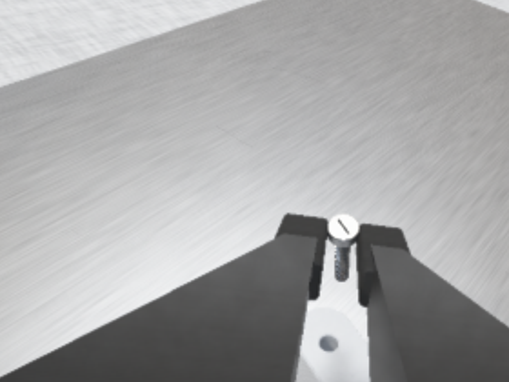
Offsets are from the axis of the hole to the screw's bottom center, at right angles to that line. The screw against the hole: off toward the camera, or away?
away

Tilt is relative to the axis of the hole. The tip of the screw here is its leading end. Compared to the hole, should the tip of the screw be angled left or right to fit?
Left.

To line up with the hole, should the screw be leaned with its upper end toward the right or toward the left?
Its upper end should be leaned toward the right.

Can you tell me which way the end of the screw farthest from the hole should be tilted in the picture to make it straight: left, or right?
Right

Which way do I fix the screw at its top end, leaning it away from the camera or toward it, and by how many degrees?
Away from the camera, 13°
